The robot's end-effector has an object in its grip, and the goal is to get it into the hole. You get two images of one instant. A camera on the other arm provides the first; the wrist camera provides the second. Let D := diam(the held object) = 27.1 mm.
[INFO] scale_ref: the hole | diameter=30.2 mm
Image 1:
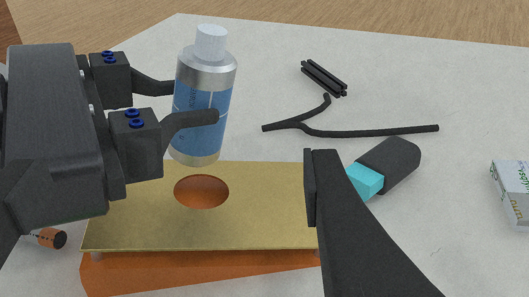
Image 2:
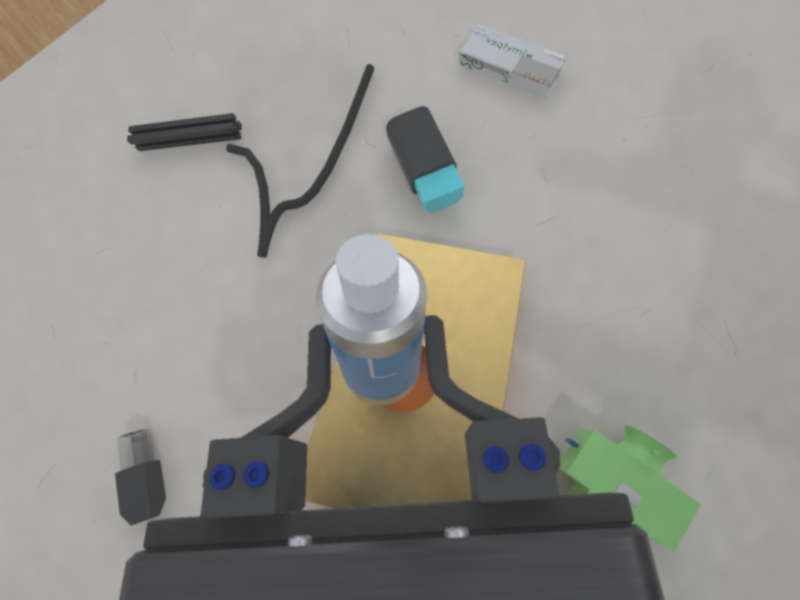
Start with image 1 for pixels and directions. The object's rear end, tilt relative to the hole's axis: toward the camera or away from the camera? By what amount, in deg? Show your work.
If it were straight, the object would be seen about 55° from end-on
It's seen about 53° from end-on
Its rear end leans 55 - 53 = 2° toward the camera, so its leading end points away from the camera
Answer: Toward, 2°

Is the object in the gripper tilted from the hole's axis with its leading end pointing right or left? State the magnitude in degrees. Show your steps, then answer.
Leading end at x=193, y=153
50 mm back along its center line: x=206, y=67
If it were straight, that would be at x=196, y=64
The difference has a component of 10.2 px right
At about 2.2 px/mm, that's 10.2 / 2.2 = 4.6 mm
Its rear end leans asin(4.6 / 50) = 5° that way, so its leading end points left
Answer: Left, 5°

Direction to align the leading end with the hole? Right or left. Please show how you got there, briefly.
Leading end at x=193, y=153, hole at x=201, y=190
Gap along the axis ≈ 20.9 mm
Pushed straight in, it lands at x=192, y=184
Its miss has a component of 9.3 px left
Scale that way ≈ 1.85 px/mm
Offset = 9.3 / 1.85 = 5.0 mm
Answer: Right

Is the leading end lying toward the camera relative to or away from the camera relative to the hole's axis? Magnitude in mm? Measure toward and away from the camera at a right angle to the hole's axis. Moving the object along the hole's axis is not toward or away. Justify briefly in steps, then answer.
Image 1: leading end at x=193, y=153, hole at x=201, y=190
Image 2: leading end at x=381, y=369, hole at x=402, y=374
Let g be the gap along the axis, d the offset away from image 1's camera, and s the offset to the right in image 1
s ≈ -5.0 mm
In image 1 it looks 19.4 mm out along the axis: 0.77 g + 0.64 d + 0.01 s = 19.4
In image 2 it looks -7.0 mm across the axis (right is positive): -0.87 d + 0.49 s = -7.0
Solving: g = 20.9 mm, d = 5.2 mm
Answer: Away, 5.2 mm
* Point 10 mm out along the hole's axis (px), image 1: x=202, y=176
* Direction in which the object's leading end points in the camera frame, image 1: [-0.21, 0.80, 0.56]
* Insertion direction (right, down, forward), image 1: [-0.12, 0.83, 0.55]
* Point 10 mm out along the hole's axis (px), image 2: x=401, y=367
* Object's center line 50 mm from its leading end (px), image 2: x=372, y=301
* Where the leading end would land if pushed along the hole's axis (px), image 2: x=387, y=382

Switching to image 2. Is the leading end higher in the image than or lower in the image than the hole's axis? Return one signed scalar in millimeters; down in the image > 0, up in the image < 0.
3.4

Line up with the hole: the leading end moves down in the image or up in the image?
Up
